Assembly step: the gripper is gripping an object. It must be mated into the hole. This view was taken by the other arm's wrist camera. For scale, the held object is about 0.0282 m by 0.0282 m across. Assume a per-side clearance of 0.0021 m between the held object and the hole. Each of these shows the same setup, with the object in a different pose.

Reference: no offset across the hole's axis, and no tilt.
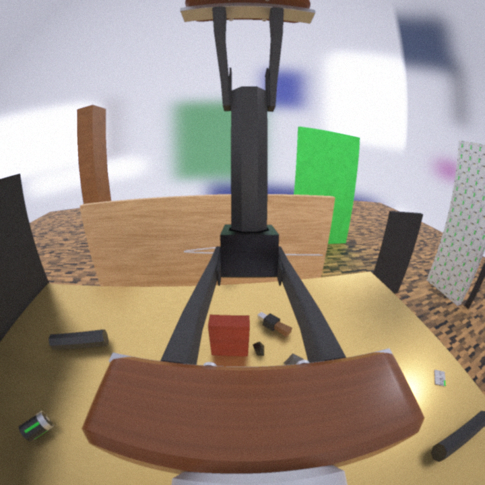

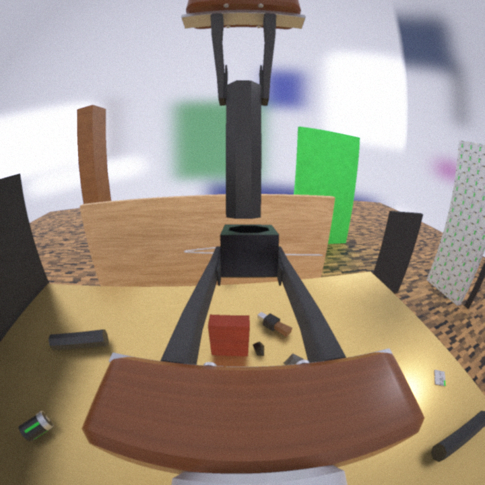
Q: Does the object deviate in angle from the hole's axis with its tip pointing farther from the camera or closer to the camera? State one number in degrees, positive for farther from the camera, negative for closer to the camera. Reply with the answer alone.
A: 0
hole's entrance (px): [248, 228]
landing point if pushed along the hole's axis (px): [243, 227]
